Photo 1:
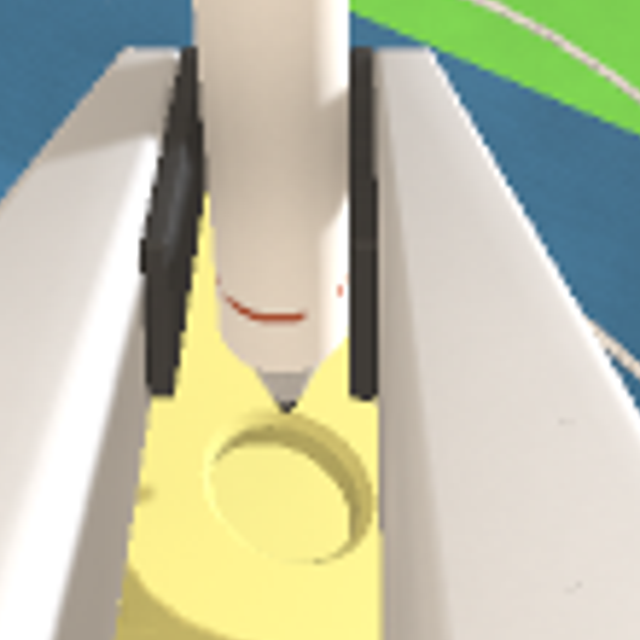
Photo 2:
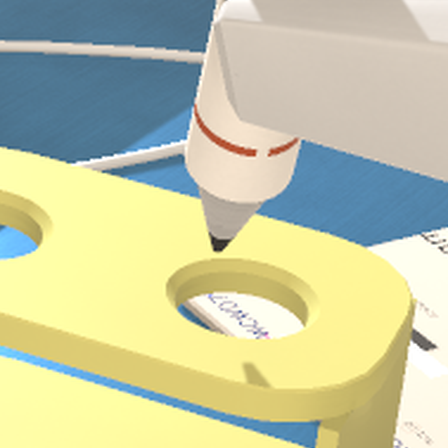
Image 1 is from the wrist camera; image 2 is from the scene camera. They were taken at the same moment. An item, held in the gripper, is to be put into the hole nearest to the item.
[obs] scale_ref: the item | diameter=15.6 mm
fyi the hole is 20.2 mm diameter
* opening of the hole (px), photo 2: (242, 297)
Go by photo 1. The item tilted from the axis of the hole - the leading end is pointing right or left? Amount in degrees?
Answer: right, 15°
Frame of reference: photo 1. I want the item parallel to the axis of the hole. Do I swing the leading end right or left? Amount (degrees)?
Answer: left, 15°
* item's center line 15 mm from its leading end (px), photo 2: (233, 181)
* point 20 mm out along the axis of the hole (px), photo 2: (258, 178)
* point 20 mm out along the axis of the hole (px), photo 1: (338, 380)
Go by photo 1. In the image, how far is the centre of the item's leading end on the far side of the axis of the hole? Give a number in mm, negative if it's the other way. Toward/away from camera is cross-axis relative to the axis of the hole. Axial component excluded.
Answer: 2.8
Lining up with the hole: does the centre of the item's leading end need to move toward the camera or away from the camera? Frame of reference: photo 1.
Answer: toward
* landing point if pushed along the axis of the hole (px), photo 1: (266, 452)
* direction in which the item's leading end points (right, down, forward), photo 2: [-0.10, 0.73, 0.68]
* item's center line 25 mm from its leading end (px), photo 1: (282, 287)
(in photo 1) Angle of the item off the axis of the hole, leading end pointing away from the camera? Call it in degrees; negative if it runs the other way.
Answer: 14
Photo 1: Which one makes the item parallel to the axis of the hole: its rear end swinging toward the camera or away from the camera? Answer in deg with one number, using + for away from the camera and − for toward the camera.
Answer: 14
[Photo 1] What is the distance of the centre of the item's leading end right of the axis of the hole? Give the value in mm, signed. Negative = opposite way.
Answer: -4.3
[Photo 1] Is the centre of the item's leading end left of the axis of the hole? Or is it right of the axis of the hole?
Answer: left
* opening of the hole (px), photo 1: (289, 483)
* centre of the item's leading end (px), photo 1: (287, 408)
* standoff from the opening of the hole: 8.8 mm
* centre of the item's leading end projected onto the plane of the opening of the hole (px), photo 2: (211, 300)
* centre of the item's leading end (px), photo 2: (217, 248)
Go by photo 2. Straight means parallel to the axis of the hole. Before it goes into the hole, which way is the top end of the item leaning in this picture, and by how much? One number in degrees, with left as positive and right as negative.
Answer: -4°
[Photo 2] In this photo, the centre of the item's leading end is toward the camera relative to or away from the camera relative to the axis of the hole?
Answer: toward
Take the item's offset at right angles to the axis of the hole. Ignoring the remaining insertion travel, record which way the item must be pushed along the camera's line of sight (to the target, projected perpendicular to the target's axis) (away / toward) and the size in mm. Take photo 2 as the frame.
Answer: Away, 2.3 mm
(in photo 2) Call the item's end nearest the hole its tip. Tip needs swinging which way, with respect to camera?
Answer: Toward the camera.
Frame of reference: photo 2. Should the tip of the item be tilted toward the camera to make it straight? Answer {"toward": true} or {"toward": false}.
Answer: {"toward": true}
